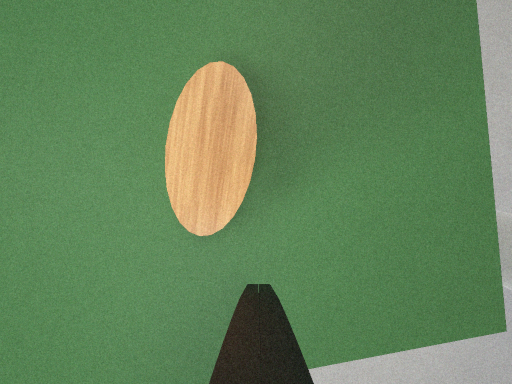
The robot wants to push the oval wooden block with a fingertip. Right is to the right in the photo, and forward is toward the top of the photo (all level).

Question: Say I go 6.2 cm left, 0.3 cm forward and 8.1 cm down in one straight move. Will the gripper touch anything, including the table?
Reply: No.
